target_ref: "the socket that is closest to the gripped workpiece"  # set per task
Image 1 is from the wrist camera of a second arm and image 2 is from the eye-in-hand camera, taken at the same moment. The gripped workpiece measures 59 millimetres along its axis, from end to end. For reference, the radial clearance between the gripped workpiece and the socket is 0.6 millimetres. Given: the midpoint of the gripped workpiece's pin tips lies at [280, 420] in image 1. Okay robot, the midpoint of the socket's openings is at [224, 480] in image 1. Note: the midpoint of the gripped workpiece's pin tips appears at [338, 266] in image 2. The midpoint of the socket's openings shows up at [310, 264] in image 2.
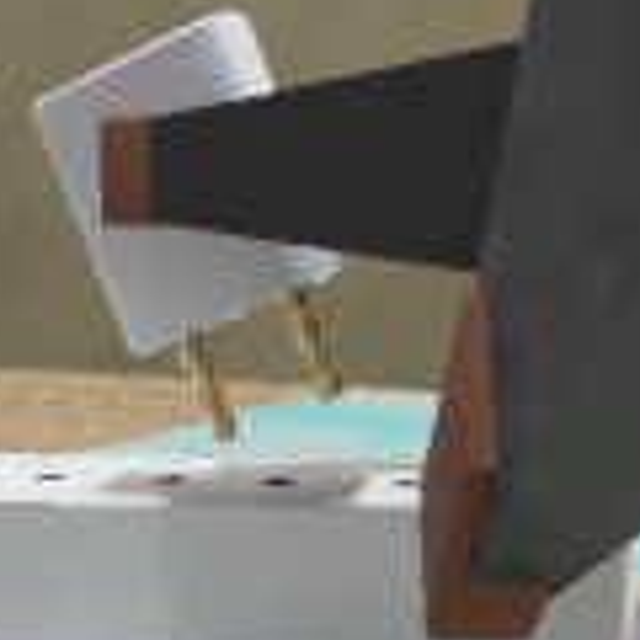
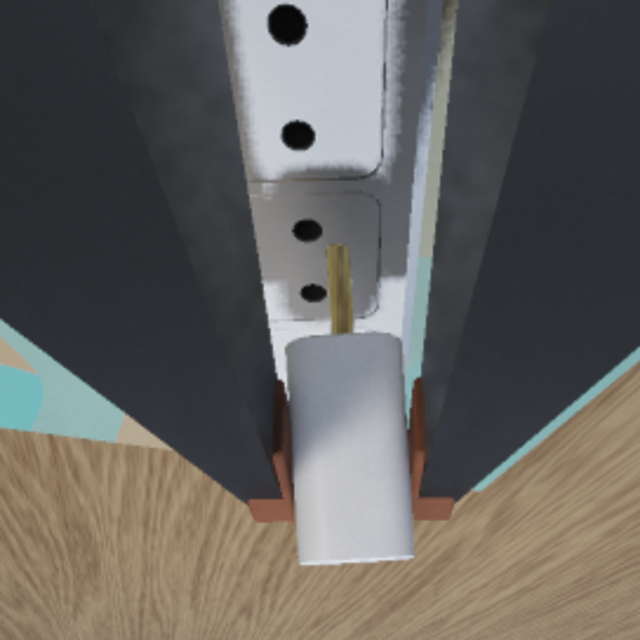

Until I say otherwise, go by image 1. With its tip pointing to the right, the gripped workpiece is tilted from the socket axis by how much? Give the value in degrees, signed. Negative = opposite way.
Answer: 21
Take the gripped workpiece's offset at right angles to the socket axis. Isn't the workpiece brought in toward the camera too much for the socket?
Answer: Yes
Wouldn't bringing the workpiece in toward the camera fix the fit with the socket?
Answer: No
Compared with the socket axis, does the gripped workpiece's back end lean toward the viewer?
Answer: no
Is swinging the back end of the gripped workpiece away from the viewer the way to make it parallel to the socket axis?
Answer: no
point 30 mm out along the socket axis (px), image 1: [219, 299]
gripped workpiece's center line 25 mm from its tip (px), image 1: [222, 273]
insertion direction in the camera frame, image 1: [0.03, 0.94, 0.33]
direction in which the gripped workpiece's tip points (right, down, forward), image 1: [0.38, 0.89, 0.24]
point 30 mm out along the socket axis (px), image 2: [312, 379]
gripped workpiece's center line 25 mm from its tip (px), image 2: [346, 390]
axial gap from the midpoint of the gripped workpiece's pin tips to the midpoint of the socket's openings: 11.3 mm
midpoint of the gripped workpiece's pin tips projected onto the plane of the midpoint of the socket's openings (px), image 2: [337, 222]
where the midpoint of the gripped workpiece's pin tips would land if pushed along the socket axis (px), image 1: [282, 489]
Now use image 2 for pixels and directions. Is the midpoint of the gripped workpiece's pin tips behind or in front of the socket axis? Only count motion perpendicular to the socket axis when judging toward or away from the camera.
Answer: in front
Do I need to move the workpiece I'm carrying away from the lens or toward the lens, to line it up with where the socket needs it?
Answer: I need to move it away from the lens.
